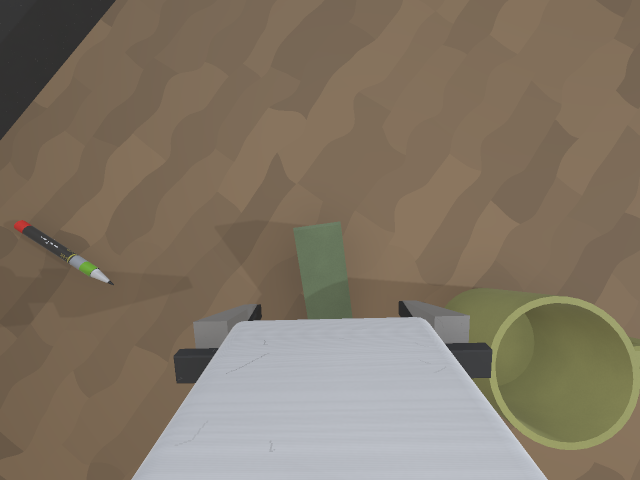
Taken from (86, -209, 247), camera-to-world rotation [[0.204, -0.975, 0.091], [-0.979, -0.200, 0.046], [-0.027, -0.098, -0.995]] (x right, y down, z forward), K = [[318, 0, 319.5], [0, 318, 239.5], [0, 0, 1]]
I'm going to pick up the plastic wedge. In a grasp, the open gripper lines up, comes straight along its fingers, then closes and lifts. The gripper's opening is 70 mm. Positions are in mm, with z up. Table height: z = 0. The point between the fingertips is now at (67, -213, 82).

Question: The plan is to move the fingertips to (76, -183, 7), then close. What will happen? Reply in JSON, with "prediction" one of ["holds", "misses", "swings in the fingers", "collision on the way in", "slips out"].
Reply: {"prediction": "collision on the way in"}

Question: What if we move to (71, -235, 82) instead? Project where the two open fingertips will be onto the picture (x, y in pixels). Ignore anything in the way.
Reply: (304, 311) and (442, 308)

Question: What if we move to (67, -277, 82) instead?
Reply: (384, 337) and (524, 334)
